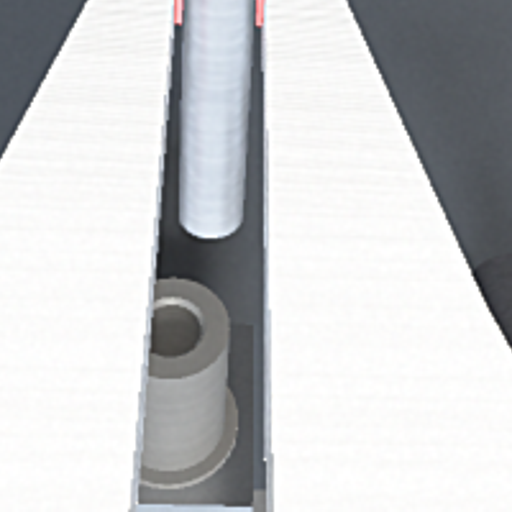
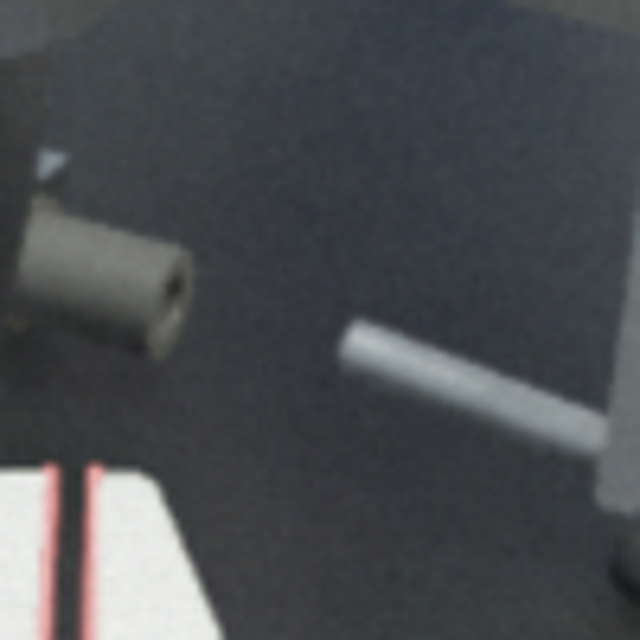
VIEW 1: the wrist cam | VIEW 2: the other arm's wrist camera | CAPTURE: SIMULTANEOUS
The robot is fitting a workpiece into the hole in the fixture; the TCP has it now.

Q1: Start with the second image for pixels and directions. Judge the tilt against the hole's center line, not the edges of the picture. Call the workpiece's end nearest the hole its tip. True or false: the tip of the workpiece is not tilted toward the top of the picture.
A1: False
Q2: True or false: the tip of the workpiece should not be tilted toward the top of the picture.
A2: True
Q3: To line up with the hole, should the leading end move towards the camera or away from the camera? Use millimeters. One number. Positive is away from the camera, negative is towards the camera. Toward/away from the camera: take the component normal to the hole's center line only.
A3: 6.4
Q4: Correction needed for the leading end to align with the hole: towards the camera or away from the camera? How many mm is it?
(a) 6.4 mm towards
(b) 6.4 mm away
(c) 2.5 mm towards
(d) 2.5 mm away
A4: b
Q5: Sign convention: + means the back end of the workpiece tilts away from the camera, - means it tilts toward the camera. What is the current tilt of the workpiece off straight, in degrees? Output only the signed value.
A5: +2.5
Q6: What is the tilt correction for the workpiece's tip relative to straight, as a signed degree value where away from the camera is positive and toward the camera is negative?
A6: +2.5°
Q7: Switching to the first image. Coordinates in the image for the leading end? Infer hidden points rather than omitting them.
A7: (210, 219)
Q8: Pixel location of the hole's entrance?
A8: (171, 326)
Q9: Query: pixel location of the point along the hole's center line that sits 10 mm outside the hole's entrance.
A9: (171, 280)
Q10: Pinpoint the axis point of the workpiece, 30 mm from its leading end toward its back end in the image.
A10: (218, 18)
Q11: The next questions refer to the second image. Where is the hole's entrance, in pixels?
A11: (171, 305)
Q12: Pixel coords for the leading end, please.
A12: (345, 346)
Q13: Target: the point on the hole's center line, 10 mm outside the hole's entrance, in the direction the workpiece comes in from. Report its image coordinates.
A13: (236, 324)
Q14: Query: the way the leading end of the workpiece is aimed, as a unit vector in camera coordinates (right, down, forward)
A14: [-0.90, -0.37, 0.24]
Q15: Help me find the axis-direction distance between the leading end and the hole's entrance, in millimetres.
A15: 27.5 mm
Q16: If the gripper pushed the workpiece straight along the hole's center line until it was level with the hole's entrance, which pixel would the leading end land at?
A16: (161, 292)
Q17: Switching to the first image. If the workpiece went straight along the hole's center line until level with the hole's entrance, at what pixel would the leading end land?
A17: (205, 354)
